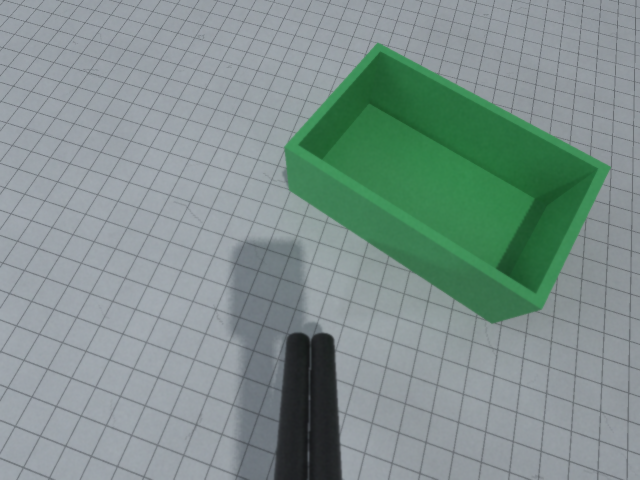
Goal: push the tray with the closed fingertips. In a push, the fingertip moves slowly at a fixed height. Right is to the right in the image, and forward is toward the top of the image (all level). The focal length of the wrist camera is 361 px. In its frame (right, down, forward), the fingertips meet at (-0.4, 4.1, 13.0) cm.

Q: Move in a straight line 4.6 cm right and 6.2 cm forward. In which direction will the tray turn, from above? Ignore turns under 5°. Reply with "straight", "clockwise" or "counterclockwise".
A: straight

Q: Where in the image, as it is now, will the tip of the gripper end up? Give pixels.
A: (419, 201)

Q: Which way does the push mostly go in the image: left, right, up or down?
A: up

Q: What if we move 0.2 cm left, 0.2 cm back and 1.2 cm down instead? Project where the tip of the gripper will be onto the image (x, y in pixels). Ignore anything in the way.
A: (304, 361)

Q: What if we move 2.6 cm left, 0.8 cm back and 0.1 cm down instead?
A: (237, 378)
